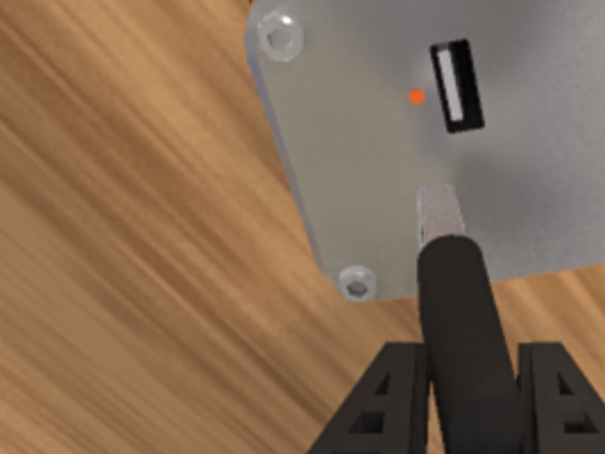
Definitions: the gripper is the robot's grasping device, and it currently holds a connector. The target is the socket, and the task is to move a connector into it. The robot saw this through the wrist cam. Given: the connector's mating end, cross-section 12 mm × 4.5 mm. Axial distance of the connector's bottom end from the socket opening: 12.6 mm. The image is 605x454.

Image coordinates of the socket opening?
[457, 87]

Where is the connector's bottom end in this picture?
[435, 223]

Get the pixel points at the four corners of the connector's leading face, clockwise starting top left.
[416, 185], [453, 182], [453, 260], [419, 263]

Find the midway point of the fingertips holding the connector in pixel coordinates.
[473, 364]

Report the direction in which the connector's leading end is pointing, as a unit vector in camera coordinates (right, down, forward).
[-0.16, -0.68, 0.72]

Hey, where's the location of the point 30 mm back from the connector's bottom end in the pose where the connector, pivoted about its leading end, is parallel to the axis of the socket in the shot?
[440, 386]

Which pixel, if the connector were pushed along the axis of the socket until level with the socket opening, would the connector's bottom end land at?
[434, 170]

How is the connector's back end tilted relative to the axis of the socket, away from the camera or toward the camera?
Away

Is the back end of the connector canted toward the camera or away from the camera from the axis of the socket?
Away

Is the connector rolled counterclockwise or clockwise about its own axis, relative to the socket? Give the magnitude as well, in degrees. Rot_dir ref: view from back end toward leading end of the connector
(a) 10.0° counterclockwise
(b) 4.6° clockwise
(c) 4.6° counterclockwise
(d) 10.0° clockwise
d

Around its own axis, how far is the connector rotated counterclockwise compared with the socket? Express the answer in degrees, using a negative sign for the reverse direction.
-10.0

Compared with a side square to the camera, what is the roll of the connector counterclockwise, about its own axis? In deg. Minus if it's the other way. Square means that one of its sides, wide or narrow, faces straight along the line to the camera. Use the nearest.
-9.2

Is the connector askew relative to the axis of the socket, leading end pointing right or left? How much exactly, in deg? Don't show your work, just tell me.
Left, 6.7°

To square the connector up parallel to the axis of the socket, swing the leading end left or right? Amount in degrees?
Right, 6.7°

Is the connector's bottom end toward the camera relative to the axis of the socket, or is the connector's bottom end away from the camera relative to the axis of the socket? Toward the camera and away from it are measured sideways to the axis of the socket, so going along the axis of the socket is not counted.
Away

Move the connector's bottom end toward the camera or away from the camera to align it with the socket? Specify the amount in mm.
Toward, 11.9 mm

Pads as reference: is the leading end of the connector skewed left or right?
Left

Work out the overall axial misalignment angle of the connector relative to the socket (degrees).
7.2°
